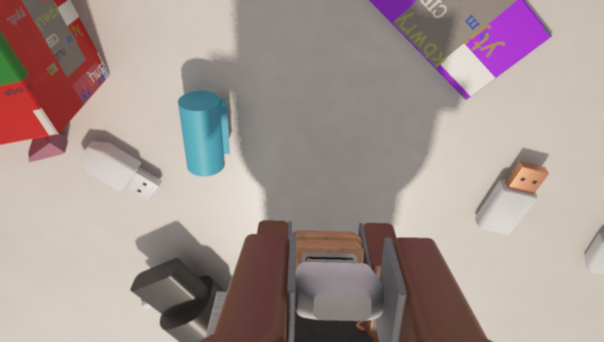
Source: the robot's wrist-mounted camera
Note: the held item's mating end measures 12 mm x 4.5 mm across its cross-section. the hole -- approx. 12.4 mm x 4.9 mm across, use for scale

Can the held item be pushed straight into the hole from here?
Yes. It's lined up and straight, so push it straight in.
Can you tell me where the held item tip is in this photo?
[330, 268]
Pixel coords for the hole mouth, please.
[329, 266]
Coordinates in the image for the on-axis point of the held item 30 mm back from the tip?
[340, 301]
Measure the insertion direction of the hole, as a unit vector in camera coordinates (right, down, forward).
[0.00, 0.01, 1.00]
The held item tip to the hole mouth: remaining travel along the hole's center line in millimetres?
Unclear from nearly end-on: about 0 to 11 mm. A side view would help.
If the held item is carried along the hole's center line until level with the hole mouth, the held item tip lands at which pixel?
[329, 266]
